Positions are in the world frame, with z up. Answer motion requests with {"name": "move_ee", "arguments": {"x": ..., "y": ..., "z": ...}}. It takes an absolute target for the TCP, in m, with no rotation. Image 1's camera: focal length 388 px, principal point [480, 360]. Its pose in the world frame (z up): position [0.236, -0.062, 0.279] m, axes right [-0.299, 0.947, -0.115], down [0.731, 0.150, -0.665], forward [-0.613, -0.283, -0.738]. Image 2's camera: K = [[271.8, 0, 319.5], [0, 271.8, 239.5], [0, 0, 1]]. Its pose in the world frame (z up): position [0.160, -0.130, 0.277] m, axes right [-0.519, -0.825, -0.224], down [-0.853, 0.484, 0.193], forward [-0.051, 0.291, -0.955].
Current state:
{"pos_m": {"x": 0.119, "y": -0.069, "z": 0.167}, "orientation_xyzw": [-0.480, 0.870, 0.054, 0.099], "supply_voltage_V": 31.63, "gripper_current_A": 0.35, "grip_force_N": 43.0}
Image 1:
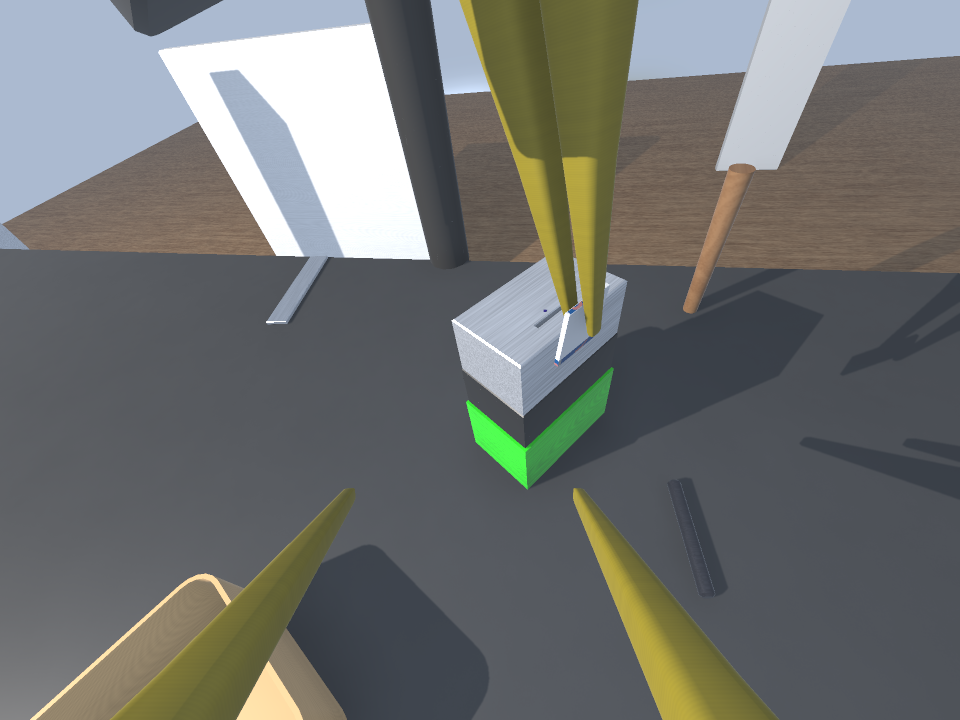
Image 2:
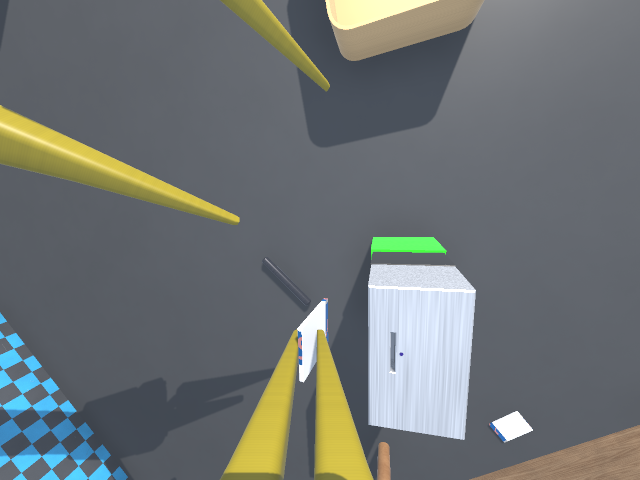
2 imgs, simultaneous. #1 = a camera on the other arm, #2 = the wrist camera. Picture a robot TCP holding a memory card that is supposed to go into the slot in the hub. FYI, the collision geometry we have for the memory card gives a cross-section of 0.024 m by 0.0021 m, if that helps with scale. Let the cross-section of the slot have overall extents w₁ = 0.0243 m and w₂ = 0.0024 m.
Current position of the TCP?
{"x": 0.119, "y": -0.069, "z": 0.167}
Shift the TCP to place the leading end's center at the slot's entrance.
{"name": "move_ee", "arguments": {"x": 0.080, "y": -0.086, "z": 0.152}}
